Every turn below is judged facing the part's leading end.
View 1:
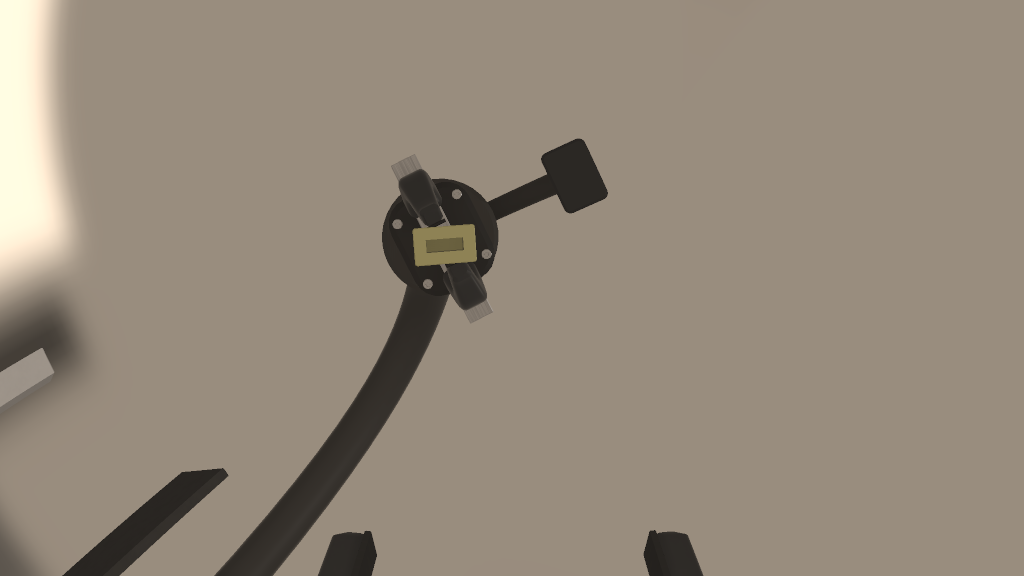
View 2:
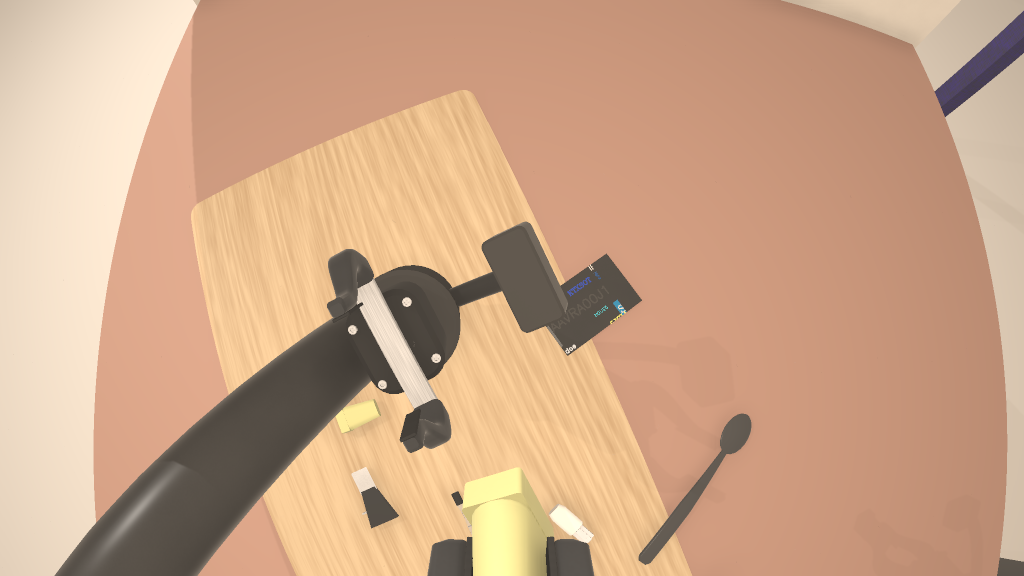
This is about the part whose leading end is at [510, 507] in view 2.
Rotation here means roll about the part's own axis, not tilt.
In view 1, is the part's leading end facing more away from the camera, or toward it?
toward

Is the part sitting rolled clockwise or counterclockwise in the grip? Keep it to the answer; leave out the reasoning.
clockwise

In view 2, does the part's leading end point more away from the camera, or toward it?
away
